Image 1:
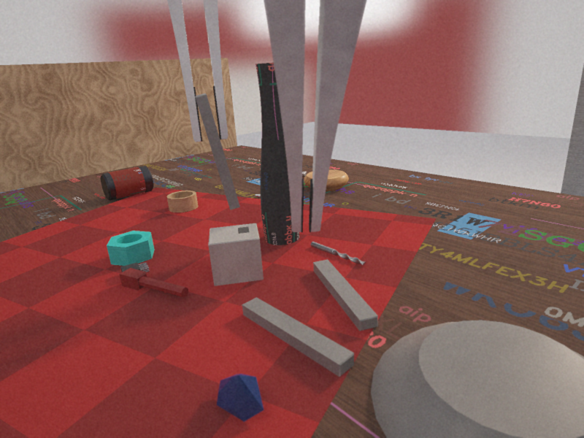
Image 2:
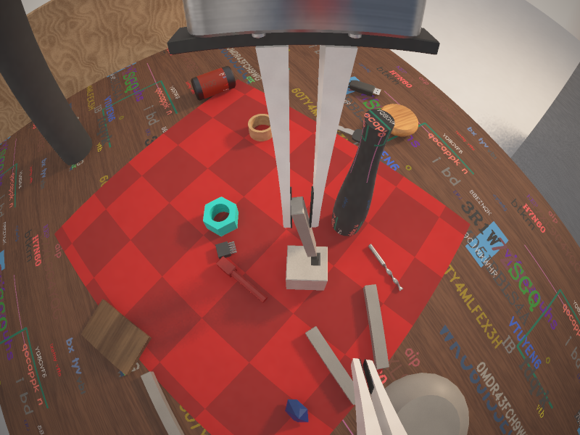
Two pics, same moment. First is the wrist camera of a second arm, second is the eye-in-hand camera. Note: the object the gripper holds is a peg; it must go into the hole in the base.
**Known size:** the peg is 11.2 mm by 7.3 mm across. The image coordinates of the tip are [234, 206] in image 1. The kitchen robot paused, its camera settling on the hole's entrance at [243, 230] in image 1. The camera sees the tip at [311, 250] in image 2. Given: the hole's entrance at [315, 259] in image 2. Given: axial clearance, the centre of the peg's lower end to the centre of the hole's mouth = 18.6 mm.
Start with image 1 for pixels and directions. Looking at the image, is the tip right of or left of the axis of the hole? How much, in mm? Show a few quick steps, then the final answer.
Tip at [234, 206], hole at [243, 230]
Gap along the axis ≈ 18.6 mm
Pushed straight in, it lands at [237, 230]
Its miss has a component of 6.1 px left
Scale that way ≈ 1.38 px/mm
Offset = 6.1 / 1.38 = 4.4 mm
Answer: Left, 4.4 mm

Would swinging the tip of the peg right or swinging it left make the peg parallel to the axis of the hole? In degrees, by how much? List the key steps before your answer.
Tip at [234, 206]
50 mm back along its center line: [213, 138]
If it were straight, that would be at [226, 135]
The difference has a component of 12.6 px left
At about 1.52 px/mm, that's 12.6 / 1.52 = 8.3 mm
Its rear end leans asin(8.3 / 50) = 10° that way, so its tip points right
Answer: Left, 10 deg

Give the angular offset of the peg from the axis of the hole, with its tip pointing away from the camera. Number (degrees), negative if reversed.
2

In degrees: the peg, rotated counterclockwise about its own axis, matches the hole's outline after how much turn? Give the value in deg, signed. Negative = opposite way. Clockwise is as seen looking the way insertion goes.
-4

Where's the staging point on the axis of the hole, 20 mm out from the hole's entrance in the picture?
[240, 204]

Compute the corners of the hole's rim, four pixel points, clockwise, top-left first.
[237, 227], [248, 226], [249, 232], [238, 233]

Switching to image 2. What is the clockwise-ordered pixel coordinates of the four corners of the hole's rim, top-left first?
[311, 252], [320, 252], [320, 265], [310, 265]

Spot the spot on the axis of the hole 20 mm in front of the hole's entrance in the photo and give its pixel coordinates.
[317, 250]

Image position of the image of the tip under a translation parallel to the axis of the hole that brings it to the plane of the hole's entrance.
[310, 258]

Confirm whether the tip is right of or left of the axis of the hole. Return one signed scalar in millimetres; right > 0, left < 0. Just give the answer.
-4.4

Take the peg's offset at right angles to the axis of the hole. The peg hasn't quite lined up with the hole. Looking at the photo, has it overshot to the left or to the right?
It has overshot to the left.
